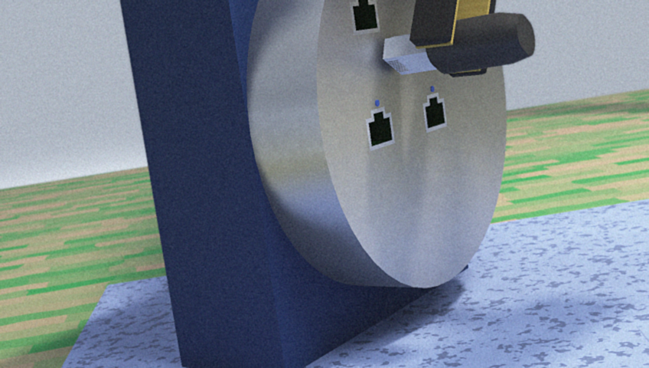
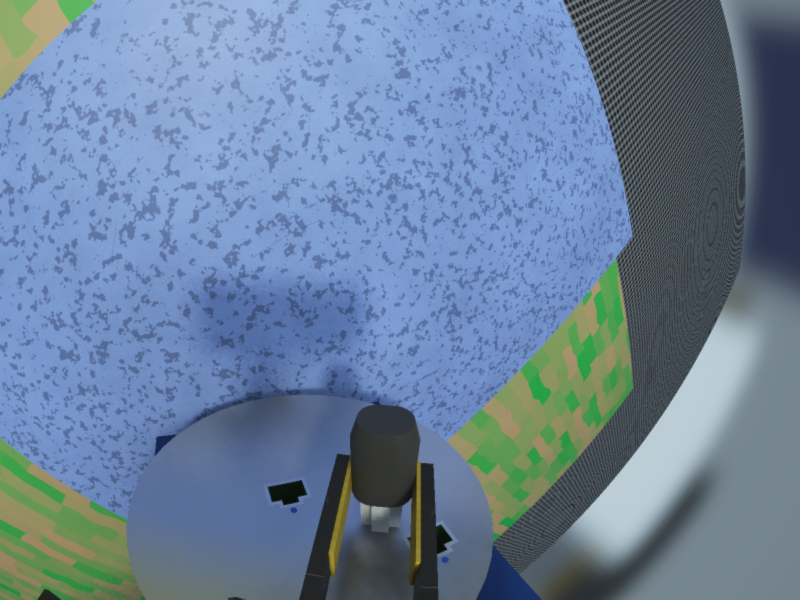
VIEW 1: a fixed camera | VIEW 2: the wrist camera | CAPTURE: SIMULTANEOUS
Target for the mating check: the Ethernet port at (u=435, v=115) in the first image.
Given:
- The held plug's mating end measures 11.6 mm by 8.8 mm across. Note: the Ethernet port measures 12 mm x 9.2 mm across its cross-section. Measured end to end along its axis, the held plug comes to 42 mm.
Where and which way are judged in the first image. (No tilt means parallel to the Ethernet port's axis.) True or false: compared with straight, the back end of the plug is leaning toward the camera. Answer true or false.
false
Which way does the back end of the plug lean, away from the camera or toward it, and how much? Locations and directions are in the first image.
Away from the camera, 3 degrees.
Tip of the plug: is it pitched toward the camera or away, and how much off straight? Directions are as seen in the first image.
Toward, 3°
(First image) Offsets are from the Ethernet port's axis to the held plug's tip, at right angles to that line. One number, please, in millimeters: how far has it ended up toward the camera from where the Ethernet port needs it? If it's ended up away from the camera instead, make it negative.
+25.6 mm
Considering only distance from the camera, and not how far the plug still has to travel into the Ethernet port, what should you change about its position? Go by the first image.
Move it farther from the camera
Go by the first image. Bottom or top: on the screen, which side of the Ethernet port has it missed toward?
top
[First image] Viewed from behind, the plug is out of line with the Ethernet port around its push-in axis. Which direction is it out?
Clockwise
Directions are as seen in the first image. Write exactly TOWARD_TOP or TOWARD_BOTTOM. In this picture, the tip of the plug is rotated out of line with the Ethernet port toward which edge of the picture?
TOWARD_BOTTOM
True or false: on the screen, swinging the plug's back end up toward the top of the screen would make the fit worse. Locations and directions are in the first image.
True
